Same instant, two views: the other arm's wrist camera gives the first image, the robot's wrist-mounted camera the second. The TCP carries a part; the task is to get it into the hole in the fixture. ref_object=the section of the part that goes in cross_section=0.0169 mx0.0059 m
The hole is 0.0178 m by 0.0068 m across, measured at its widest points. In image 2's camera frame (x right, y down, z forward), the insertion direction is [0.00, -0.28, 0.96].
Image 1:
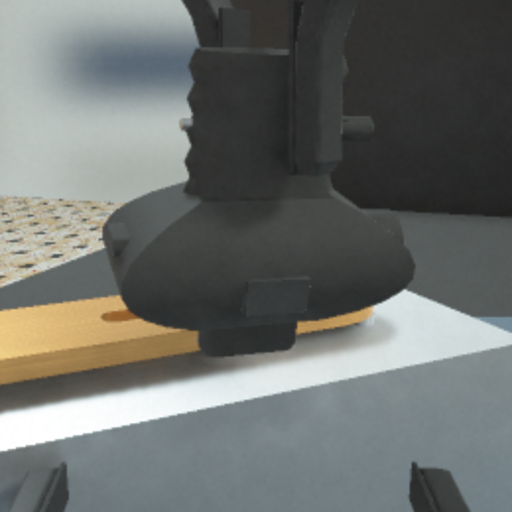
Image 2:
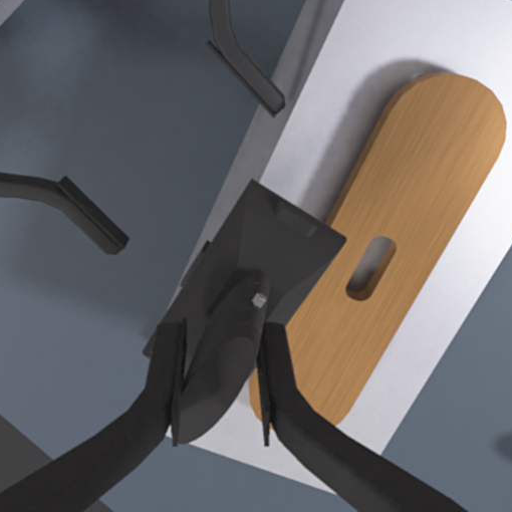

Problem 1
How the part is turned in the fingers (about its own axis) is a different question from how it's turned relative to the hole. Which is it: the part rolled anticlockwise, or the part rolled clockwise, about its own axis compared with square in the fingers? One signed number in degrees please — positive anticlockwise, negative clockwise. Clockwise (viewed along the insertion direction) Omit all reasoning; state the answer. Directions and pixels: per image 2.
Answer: -30

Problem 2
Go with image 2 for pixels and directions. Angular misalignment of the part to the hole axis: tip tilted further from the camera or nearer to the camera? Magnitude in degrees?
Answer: 6° further

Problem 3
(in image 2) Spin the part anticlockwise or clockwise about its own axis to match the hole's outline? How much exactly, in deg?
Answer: 7° anticlockwise

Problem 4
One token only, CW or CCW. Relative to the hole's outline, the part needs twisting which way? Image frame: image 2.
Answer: CCW

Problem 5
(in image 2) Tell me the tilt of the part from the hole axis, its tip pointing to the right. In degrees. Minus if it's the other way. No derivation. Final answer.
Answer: 8

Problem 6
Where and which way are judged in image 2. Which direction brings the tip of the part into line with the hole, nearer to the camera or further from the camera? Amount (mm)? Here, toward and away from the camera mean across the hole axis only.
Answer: 11.0 mm further

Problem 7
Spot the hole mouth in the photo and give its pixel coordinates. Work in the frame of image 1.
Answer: (145,312)

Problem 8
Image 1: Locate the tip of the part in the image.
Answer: (246,345)

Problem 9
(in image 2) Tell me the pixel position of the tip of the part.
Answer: (249,263)

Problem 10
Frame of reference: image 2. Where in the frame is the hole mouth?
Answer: (370,269)

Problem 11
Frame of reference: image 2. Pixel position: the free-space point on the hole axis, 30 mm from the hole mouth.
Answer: (412,347)

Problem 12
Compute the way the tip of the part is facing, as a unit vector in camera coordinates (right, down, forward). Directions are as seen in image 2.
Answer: [0.17, -0.21, 0.96]

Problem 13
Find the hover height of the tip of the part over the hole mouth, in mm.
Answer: 0.8

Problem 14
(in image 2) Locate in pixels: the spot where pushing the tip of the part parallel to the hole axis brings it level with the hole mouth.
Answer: (249,261)

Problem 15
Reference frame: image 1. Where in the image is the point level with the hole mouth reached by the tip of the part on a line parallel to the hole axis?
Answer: (246,350)
